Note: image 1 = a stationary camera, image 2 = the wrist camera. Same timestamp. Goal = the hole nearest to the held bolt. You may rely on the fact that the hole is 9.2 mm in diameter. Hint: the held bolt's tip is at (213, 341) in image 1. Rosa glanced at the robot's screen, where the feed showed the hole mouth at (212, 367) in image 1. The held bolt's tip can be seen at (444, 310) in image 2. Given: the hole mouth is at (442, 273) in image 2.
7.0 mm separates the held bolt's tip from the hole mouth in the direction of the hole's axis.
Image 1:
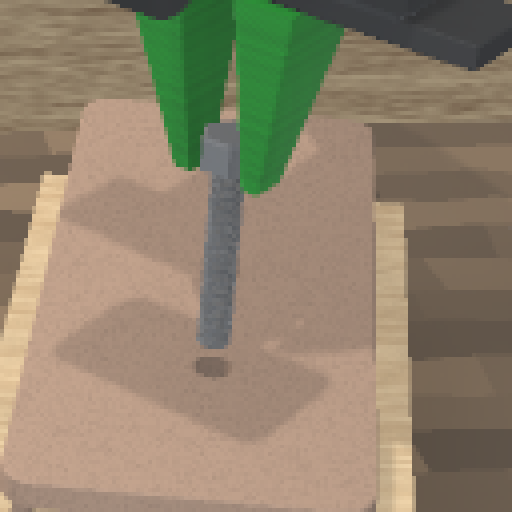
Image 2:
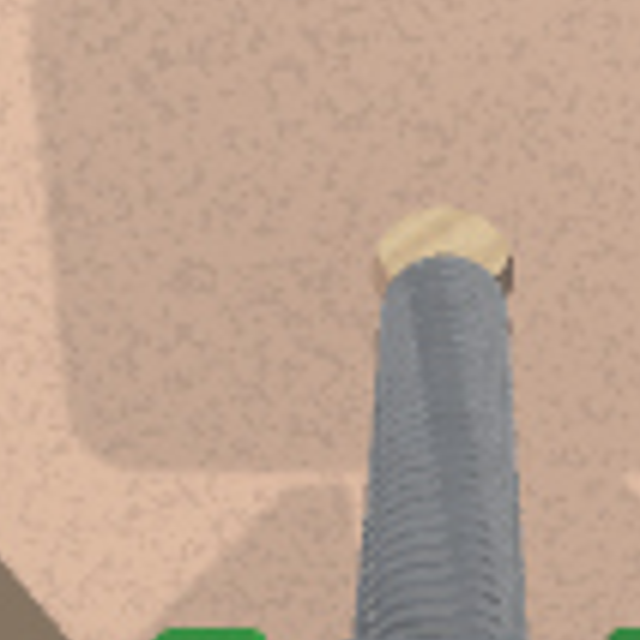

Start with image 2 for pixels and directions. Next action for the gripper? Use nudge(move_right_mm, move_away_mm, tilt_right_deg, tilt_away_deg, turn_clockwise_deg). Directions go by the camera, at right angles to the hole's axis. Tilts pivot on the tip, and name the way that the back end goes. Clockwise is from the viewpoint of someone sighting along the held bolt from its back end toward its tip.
nudge(-0.1, 0.5, 0, 0, 0)
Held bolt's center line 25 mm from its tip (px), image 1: (221, 247)
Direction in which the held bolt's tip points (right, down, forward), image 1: [-0.08, 0.92, 0.38]
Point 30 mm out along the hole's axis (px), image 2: (440, 501)
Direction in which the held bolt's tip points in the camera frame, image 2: [0.00, -0.45, 0.89]
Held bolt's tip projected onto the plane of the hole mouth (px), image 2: (445, 266)
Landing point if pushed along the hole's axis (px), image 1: (211, 367)
